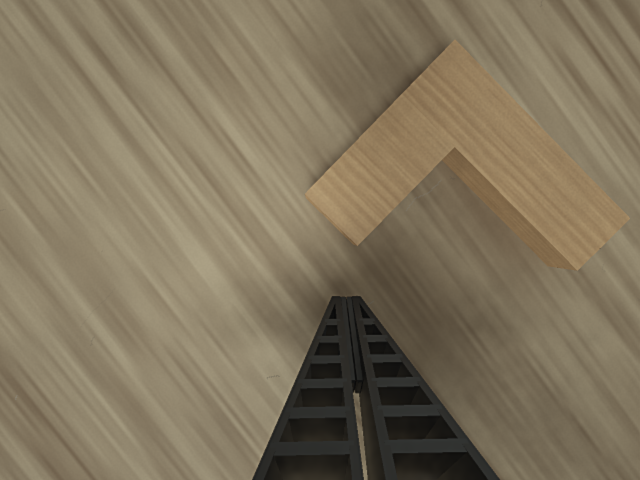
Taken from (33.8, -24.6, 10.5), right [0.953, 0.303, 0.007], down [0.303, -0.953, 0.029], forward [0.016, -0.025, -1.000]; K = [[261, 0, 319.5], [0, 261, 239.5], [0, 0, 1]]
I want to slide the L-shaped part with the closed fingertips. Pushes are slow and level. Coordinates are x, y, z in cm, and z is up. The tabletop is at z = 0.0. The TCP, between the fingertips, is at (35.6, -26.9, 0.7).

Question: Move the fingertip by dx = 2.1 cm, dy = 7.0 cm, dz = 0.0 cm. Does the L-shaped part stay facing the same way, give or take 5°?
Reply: No.
